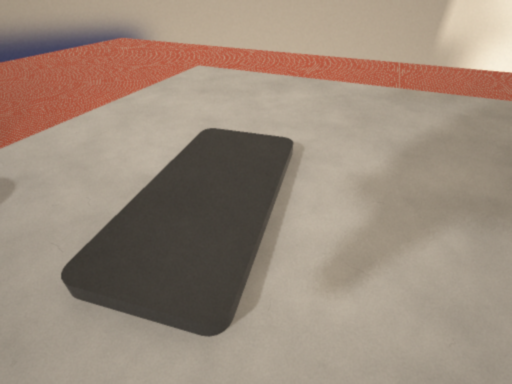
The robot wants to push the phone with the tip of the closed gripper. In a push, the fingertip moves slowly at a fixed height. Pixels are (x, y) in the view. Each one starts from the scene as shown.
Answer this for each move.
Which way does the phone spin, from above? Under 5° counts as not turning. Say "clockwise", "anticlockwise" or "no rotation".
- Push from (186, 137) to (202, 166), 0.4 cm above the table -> clockwise
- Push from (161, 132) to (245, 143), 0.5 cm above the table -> clockwise
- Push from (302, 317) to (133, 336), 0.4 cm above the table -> clockwise
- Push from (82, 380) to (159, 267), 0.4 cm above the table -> no rotation
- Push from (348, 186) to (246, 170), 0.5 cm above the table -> anticlockwise
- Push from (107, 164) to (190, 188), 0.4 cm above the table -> no rotation
